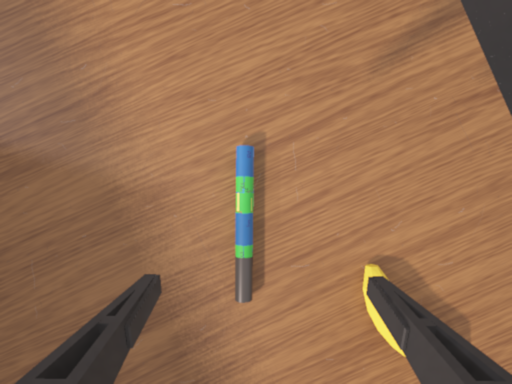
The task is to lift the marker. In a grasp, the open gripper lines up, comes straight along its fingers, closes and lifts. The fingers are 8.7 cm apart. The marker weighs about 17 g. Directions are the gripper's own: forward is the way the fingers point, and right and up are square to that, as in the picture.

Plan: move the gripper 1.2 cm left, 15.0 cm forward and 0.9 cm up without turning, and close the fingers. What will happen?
It's held firmly, and lifts cleanly.

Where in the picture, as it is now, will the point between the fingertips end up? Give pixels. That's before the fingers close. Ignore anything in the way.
(246, 181)

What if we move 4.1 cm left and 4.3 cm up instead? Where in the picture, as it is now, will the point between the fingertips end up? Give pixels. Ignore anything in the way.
(158, 183)
